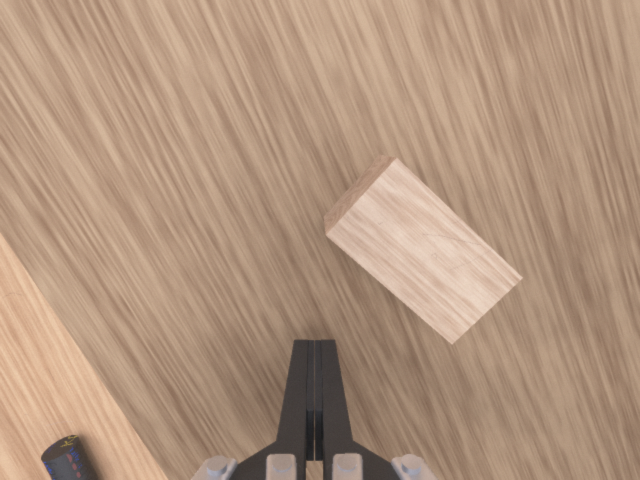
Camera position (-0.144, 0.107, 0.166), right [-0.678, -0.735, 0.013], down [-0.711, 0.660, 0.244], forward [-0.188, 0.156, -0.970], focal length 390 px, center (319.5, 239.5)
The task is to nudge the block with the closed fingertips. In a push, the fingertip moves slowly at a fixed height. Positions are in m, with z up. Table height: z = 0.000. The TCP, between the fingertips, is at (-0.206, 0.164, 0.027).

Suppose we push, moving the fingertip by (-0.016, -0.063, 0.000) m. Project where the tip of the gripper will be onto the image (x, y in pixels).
(464, 286)

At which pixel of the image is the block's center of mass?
(413, 244)

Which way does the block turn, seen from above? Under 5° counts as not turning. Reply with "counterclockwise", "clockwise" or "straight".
counterclockwise
